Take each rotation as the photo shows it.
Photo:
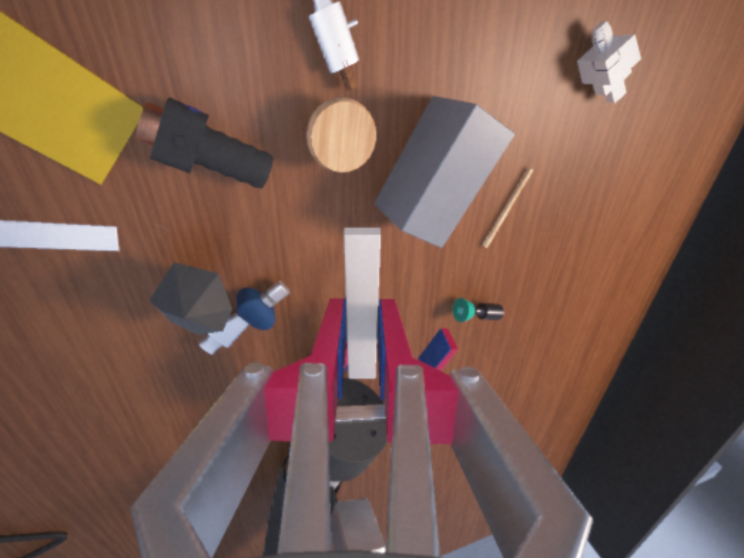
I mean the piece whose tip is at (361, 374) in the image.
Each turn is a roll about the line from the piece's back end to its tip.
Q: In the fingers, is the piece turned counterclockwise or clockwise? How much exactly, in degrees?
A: 0°
